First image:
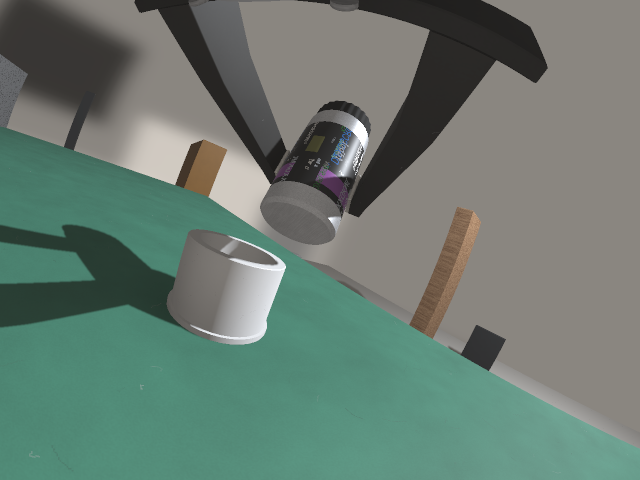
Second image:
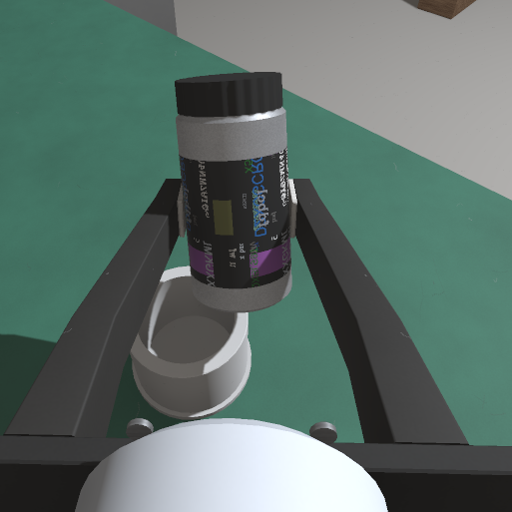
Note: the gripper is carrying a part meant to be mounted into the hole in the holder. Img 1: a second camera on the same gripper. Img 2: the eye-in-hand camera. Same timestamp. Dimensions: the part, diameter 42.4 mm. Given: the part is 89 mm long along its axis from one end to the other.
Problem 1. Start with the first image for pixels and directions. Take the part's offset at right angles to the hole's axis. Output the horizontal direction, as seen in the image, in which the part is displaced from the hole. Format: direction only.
right
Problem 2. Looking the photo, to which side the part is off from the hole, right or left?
Right
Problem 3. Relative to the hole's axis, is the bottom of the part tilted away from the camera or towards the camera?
towards
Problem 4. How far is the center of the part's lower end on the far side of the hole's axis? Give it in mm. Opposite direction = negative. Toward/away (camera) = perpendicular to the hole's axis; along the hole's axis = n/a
-8.1
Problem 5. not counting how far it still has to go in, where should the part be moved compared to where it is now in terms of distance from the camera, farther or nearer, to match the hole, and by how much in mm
farther, 8.1 mm
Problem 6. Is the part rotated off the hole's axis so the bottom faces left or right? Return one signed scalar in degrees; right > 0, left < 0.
-5
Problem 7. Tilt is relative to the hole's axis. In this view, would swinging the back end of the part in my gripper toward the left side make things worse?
No
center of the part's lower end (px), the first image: (295, 225)
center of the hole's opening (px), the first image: (237, 247)
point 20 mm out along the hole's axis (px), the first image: (250, 213)
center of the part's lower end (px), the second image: (242, 289)
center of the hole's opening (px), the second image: (185, 316)
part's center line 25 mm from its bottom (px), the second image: (238, 234)
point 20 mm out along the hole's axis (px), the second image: (182, 292)
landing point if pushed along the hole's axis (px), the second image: (242, 317)
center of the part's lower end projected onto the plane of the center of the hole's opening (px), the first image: (279, 266)
